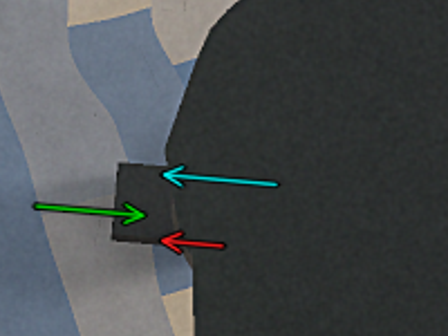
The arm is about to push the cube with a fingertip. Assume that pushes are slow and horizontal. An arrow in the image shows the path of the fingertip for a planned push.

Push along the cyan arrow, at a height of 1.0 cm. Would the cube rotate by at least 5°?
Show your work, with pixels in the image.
The push goes from [276, 184] to [164, 174].
In the image, it goes mostly left.
The center of mass is at [149, 205].
The push's line passes above the center of mass.
Pushing left, above the center of mass, turns it counterclockwise.
Answer: Yes
